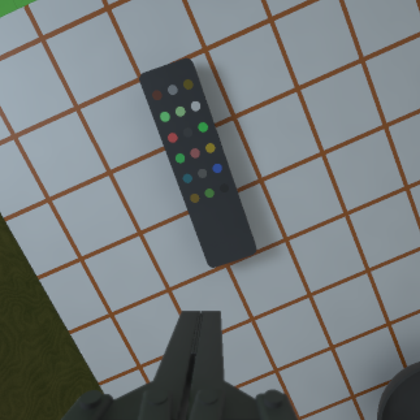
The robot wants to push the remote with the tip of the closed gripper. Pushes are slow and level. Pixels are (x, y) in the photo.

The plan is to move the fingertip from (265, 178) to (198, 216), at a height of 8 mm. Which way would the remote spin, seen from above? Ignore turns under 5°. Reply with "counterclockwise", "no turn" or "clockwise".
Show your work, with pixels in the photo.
In the photo, it goes mostly left.
The center of mass is at (201, 167).
The push's line passes below the center of mass.
Pushing left, below the center of mass, turns it clockwise.
Answer: clockwise
